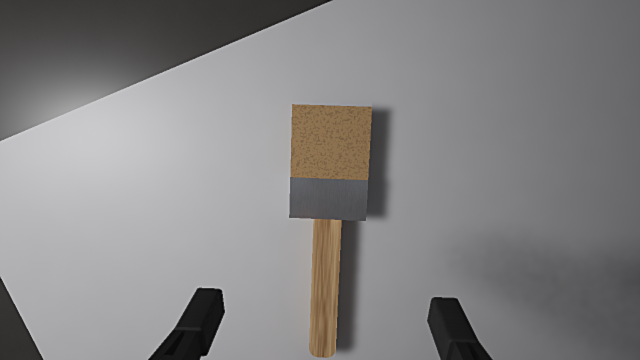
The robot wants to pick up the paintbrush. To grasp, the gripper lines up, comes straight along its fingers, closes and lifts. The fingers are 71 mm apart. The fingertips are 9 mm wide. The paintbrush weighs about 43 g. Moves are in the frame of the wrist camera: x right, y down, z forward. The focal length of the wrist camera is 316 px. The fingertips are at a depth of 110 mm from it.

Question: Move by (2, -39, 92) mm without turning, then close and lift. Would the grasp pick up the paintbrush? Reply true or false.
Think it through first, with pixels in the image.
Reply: Open fingertips: (271, 185) and (382, 188)
Their height above the table: 9 mm
Way in: clear.
The fingers overlap it by 5 mm from their tips.
Width at the pads: 48 mm
Once gripped, the pads press on it head-on.
Weight: about 43 g
Center of mass: (327, 210)
The pads can hold that.
Answer: true
